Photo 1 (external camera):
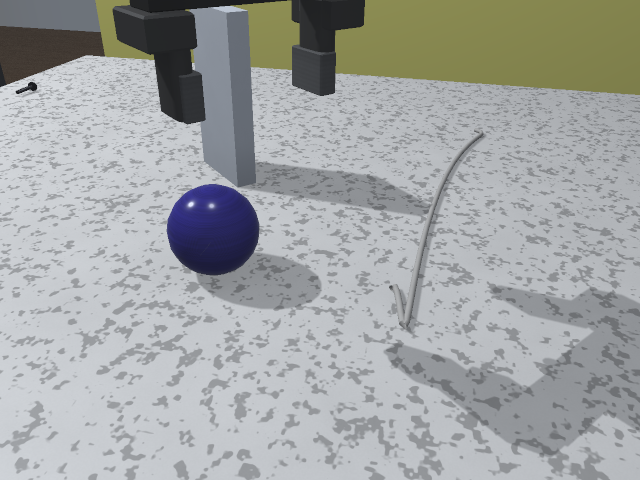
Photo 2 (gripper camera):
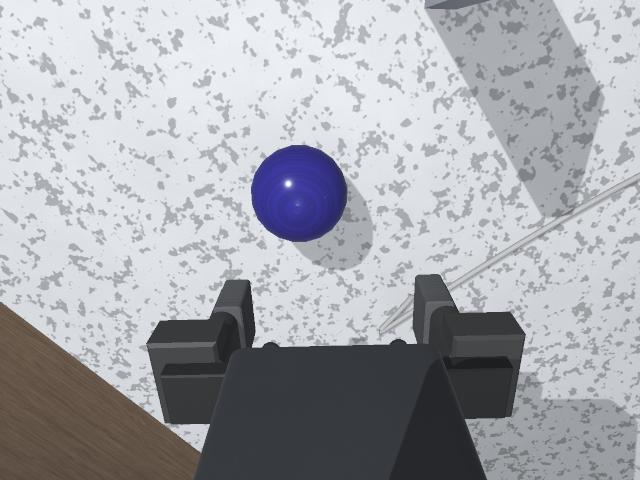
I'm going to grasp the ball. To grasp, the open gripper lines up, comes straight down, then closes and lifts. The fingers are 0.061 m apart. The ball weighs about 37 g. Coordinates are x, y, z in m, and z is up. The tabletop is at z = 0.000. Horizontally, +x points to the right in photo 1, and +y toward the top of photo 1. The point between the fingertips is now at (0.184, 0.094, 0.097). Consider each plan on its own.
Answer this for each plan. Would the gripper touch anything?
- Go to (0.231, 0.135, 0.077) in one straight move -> No.
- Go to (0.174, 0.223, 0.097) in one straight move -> No.
